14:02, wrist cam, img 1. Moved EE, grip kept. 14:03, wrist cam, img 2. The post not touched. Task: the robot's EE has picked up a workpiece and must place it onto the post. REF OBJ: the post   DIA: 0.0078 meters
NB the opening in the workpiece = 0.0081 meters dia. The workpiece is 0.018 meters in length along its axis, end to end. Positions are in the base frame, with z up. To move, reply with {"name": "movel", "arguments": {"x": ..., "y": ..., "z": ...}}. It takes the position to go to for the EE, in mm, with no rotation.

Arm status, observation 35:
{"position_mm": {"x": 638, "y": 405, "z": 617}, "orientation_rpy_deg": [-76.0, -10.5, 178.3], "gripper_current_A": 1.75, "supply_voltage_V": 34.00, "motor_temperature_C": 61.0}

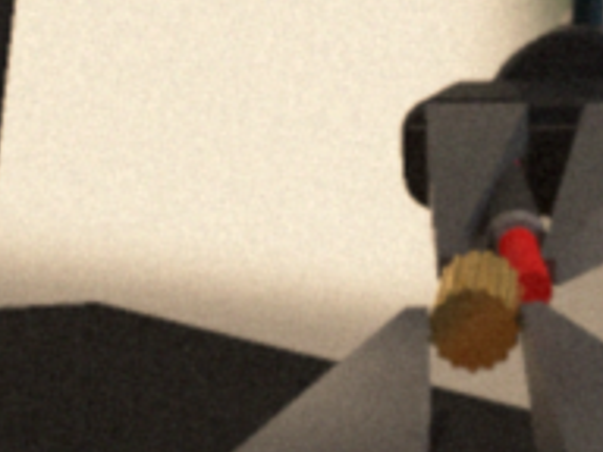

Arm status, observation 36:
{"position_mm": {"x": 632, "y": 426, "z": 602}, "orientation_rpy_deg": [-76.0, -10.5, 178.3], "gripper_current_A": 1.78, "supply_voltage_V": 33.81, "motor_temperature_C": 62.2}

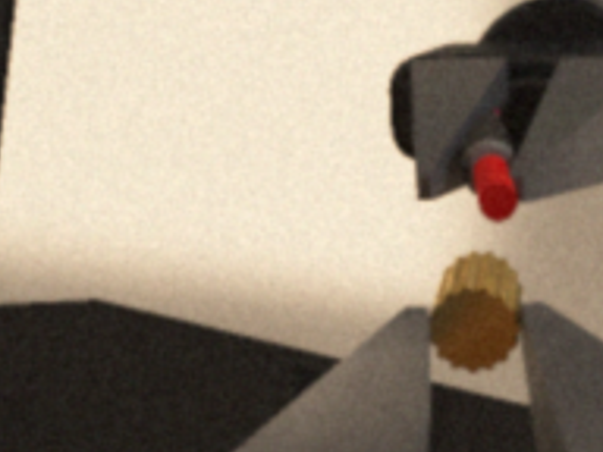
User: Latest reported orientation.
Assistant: [-76.0, -10.5, 178.3]
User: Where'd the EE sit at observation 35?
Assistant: {"x": 638, "y": 405, "z": 617}
